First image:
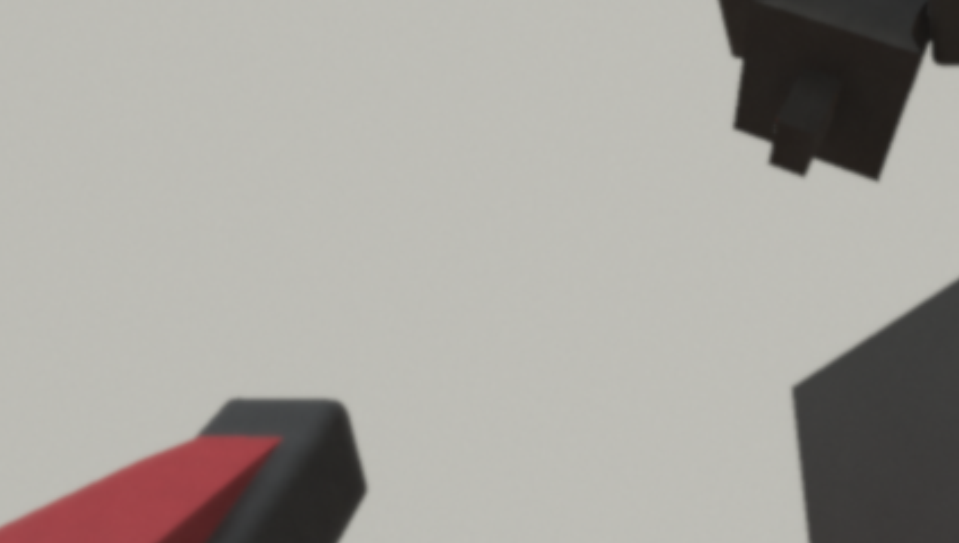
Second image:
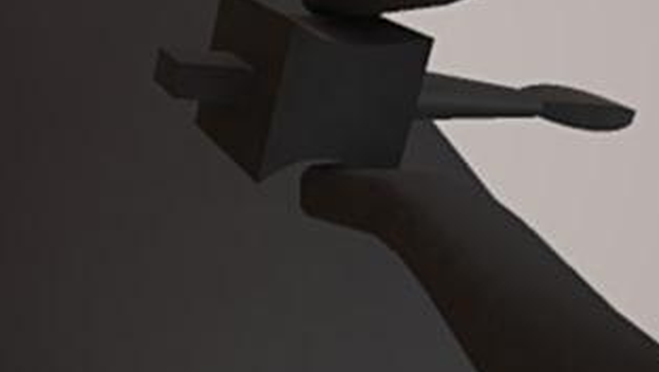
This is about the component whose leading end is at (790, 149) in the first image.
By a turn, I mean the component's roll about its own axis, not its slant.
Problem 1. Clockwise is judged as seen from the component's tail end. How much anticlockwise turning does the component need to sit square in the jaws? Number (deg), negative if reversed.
-18

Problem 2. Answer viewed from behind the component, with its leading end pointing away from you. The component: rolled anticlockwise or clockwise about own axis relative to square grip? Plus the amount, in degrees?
anticlockwise, 18°
